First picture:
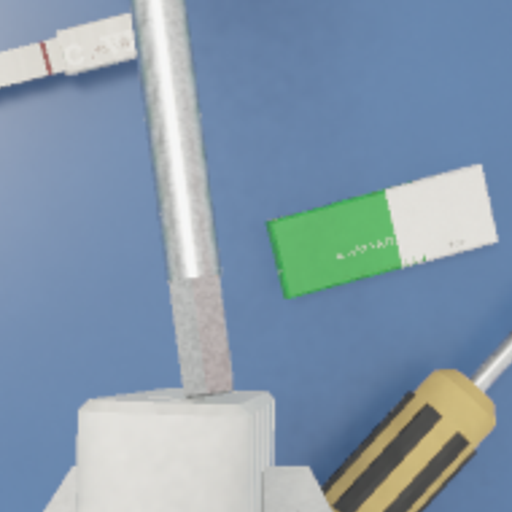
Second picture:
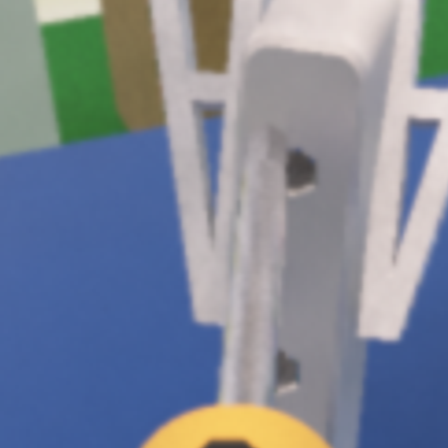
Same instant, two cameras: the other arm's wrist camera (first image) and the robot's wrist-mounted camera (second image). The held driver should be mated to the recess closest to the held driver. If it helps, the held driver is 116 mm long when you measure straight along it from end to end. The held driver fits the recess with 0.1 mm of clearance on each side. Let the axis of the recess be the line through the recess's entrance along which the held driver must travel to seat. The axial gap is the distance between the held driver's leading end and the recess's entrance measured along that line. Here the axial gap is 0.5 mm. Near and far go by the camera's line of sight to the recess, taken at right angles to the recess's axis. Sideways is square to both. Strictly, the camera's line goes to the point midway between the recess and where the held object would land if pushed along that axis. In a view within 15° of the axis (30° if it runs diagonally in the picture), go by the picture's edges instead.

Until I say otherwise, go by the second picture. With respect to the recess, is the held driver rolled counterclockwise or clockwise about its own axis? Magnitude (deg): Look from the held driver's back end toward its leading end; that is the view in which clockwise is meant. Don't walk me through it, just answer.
clockwise, 1°
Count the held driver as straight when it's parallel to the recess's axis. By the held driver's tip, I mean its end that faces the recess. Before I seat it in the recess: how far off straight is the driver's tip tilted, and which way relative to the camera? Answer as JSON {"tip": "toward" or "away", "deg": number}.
{"tip": "away", "deg": 4}
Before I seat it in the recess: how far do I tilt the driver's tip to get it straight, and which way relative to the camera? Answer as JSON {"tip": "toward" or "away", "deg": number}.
{"tip": "toward", "deg": 4}
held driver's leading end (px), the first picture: [210, 395]
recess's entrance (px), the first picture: [178, 399]
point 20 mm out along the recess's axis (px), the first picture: [185, 167]
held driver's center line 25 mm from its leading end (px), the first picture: [170, 100]
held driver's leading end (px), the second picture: [267, 143]
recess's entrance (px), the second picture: [293, 171]
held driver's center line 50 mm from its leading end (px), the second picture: [249, 361]
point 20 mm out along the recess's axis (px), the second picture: [257, 249]
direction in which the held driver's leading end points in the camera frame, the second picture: [0.04, -0.59, 0.81]
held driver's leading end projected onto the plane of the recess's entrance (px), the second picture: [268, 142]
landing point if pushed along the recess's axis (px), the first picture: [209, 400]
